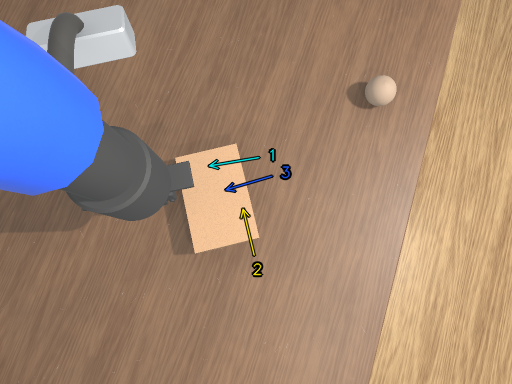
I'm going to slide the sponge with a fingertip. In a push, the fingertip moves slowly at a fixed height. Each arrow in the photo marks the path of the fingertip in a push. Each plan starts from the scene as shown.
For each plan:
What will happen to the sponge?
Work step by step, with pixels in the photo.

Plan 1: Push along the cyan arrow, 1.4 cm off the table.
Center of mass: (217, 199)
Path: (259, 157) to (209, 165)
Looking along the push, its line passes 3.8 cm right of the center of mass.
Pushing on the right turns it counterclockwise.
Answer: It slides, and turns counterclockwise by about 35° (seen from above).

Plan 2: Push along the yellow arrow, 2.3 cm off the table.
Center of mass: (217, 199)
Path: (254, 255) to (243, 209)
Looking along the push, its line passes 2.4 cm right of the center of mass.
Pushing on the right turns it counterclockwise.
Answer: It slides, and turns counterclockwise by about 10° (seen from above).
